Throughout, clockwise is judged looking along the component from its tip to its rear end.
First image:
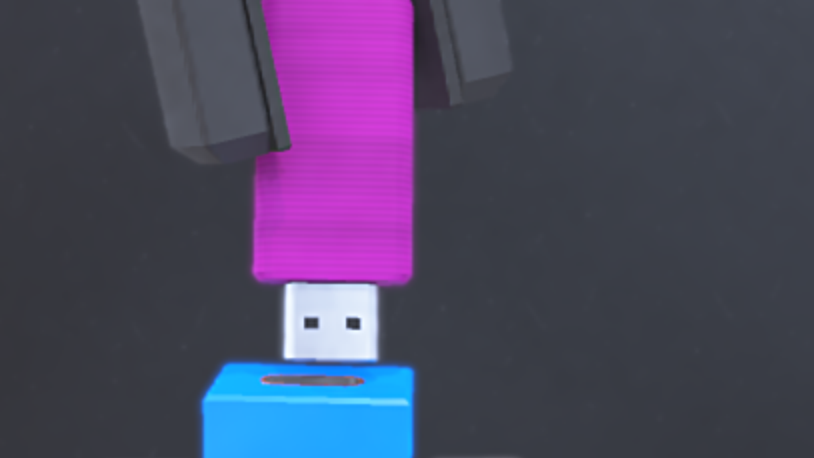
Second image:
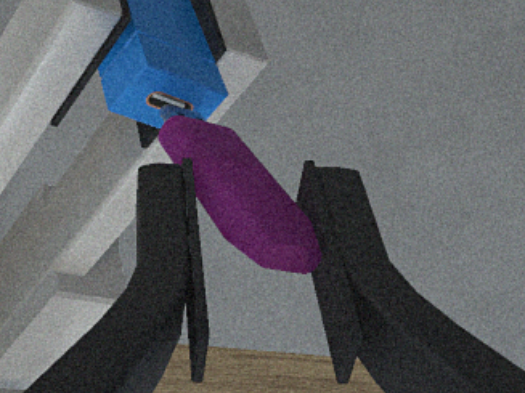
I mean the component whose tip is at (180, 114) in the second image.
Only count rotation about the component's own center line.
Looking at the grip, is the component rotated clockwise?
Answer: no

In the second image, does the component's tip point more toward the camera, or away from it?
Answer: away
